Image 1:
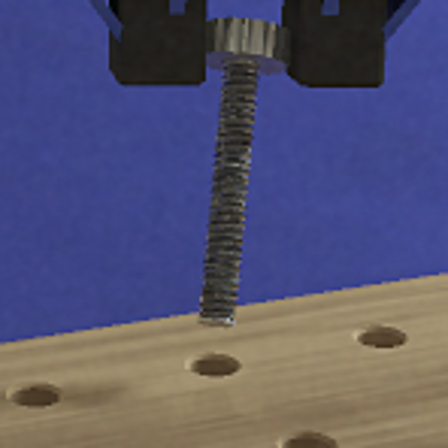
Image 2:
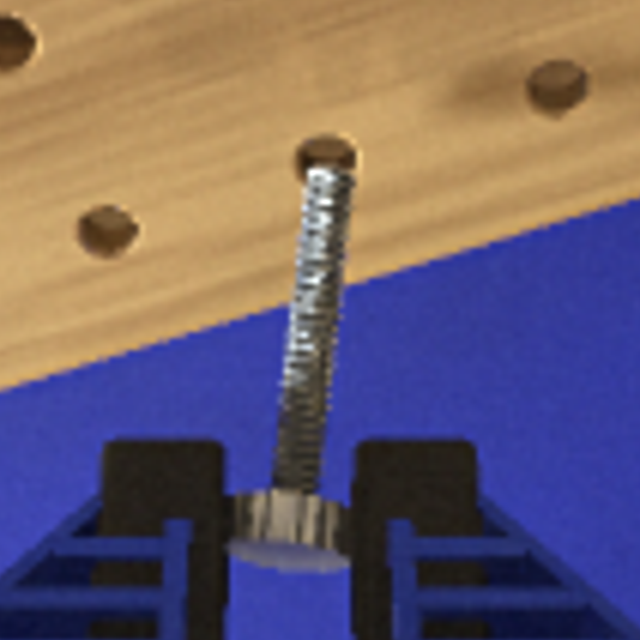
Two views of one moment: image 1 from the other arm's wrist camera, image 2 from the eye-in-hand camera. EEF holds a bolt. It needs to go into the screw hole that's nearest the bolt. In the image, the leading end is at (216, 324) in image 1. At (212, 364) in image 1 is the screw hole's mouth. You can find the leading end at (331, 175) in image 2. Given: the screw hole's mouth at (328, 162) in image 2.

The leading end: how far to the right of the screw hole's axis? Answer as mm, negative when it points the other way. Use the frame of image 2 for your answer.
0
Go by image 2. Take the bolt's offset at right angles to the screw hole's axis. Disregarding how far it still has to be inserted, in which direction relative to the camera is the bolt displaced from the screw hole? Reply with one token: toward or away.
toward
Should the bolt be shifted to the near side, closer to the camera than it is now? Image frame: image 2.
No
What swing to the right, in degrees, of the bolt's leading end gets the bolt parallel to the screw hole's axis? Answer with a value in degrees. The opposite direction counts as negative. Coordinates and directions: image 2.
-8
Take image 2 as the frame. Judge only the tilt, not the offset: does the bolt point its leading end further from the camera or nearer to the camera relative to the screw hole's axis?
Nearer
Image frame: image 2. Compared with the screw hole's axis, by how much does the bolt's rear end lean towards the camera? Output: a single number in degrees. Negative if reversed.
-31
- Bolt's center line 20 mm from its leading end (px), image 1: (235, 131)
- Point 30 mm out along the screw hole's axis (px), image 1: (225, 85)
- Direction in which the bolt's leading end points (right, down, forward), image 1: [-0.11, 0.97, -0.21]
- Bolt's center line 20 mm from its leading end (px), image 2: (303, 416)
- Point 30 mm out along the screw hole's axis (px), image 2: (334, 408)
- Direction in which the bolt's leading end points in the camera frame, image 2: [0.11, -0.93, 0.36]
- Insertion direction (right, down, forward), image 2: [0.00, -0.61, 0.79]
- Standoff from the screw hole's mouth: 6 mm
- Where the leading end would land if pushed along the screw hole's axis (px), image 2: (330, 135)
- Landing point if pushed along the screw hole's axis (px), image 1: (214, 375)
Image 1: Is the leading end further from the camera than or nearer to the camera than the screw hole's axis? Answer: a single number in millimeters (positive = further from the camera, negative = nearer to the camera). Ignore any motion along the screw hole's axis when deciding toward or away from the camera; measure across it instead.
-3
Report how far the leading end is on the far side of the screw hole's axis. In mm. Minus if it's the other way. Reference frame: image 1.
-3
